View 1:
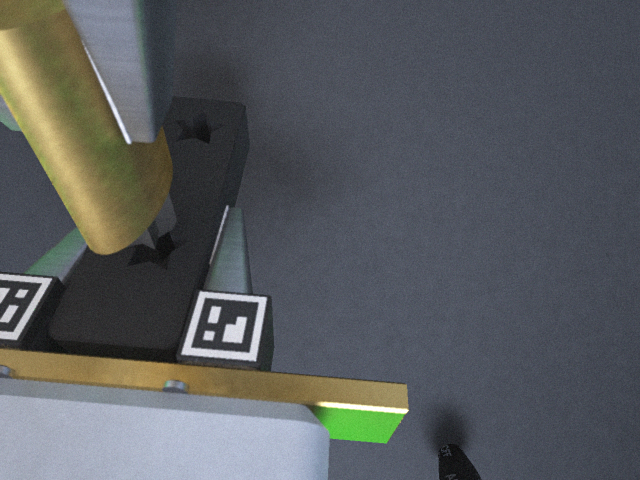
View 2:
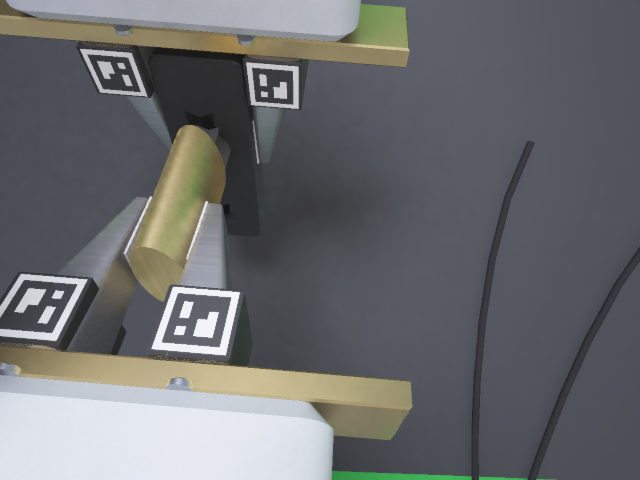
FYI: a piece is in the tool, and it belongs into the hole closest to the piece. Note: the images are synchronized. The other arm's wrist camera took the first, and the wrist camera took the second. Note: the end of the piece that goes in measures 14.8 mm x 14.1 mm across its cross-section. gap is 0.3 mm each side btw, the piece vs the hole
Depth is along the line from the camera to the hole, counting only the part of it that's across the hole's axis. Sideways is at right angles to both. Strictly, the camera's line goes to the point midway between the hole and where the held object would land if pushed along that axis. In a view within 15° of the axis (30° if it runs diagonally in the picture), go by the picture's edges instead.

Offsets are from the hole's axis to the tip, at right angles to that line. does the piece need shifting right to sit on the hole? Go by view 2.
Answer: no
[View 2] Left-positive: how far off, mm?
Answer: -3.6 mm
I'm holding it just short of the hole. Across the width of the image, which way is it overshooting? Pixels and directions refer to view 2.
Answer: To the right.
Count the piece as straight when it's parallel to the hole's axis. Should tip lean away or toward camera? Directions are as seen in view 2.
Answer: away
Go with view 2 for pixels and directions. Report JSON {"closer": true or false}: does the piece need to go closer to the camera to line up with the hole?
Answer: {"closer": true}
